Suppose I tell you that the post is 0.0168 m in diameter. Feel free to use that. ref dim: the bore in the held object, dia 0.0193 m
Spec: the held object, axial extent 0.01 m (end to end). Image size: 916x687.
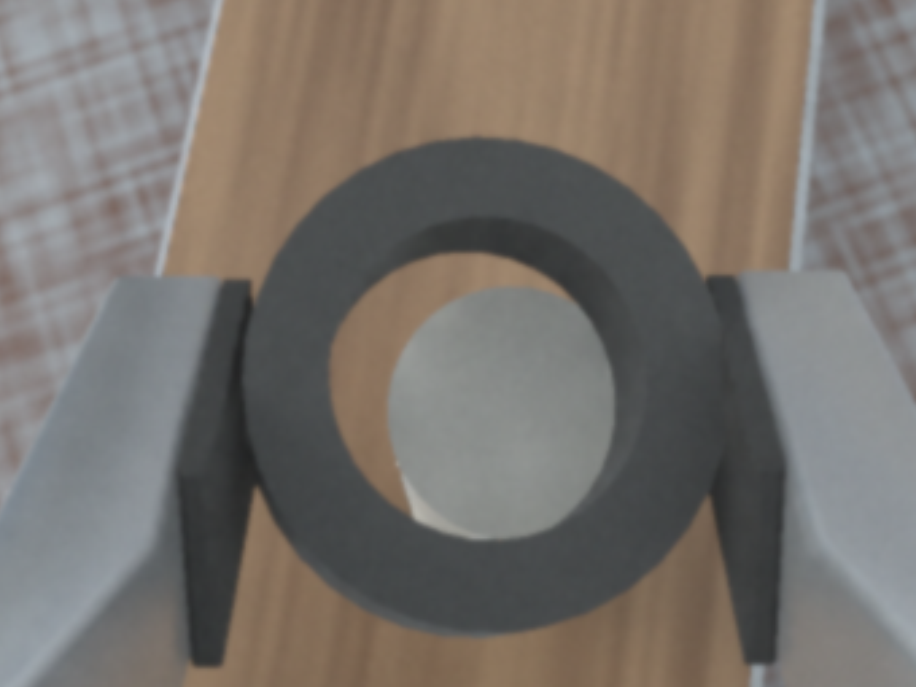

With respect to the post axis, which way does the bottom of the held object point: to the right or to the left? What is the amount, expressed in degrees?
Left, 7°
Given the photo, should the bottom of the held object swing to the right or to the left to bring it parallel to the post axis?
Right
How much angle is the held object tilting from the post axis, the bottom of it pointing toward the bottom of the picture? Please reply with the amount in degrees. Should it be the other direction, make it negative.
-1
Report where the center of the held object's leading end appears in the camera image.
(469, 398)
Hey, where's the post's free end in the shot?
(512, 410)
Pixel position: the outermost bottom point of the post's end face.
(514, 540)
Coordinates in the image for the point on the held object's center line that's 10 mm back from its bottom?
(489, 373)
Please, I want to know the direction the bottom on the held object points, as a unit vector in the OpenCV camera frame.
[-0.10, 0.36, 0.93]
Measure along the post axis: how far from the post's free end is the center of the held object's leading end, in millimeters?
Hard to tell when looking along the axis: roughly 0 to 10 mm. A look from the side would help.
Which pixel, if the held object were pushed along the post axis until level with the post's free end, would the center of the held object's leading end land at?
(470, 408)
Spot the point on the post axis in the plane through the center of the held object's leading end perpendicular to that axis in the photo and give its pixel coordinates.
(513, 399)
